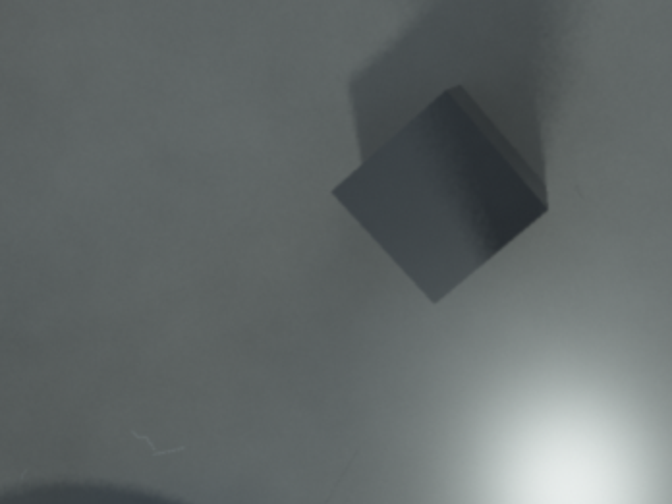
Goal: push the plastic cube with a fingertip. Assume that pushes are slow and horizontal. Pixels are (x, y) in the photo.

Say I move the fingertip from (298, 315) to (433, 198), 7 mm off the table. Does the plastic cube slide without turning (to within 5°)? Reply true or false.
true
